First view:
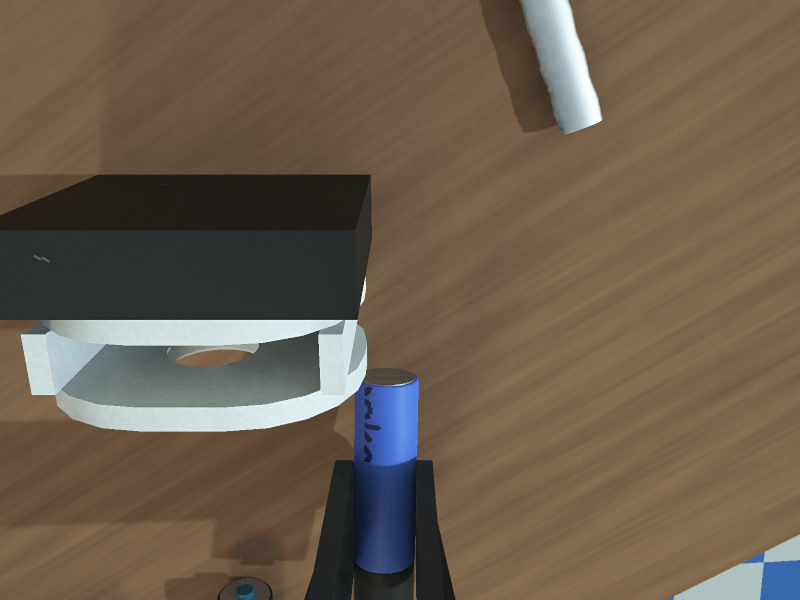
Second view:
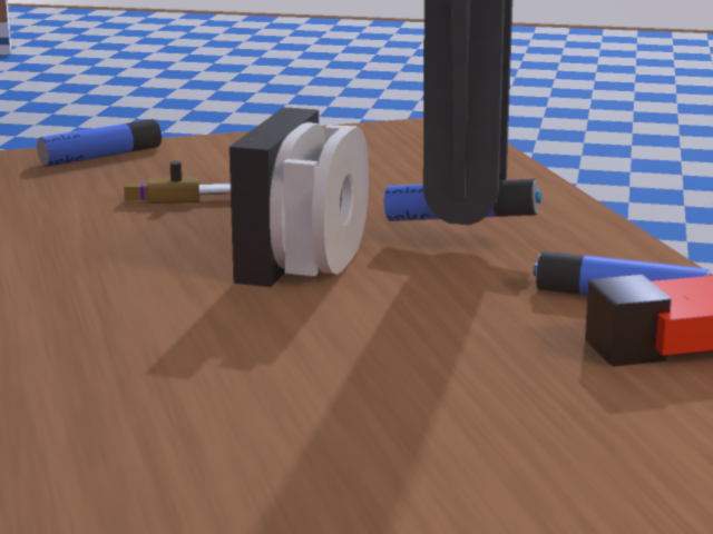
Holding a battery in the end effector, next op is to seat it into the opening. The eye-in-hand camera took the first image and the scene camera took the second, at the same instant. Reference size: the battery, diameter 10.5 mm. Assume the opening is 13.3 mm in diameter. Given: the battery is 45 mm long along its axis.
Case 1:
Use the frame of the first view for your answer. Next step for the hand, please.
Swing the battery's tail end 2° right and 8° away from the camera, pivoting on its tip. Shift the battery 26.4 mm left and 4.6 mm towards the camera. Then guide it straight in.
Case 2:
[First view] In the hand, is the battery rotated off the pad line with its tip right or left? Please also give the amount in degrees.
Right, 1°
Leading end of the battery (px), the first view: (386, 376)
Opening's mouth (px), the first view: (215, 368)
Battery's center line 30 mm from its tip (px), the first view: (384, 544)
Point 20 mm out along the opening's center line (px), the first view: (226, 483)
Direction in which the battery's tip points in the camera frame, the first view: [0.02, -0.98, -0.19]
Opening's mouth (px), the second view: (347, 199)
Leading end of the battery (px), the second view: (388, 203)
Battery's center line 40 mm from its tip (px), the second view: (522, 197)
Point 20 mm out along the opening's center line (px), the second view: (417, 206)
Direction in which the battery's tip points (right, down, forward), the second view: [-0.95, 0.03, 0.32]
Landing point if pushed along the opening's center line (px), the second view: (370, 202)
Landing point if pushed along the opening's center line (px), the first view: (386, 346)
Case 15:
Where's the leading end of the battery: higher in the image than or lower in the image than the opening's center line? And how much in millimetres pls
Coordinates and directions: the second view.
Lower, 0.1 mm
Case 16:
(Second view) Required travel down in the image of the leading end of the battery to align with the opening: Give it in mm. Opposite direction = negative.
-0.1
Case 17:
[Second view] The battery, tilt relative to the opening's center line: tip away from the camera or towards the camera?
Away
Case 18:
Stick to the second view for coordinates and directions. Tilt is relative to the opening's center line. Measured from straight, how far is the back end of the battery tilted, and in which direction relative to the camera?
4°, toward the camera
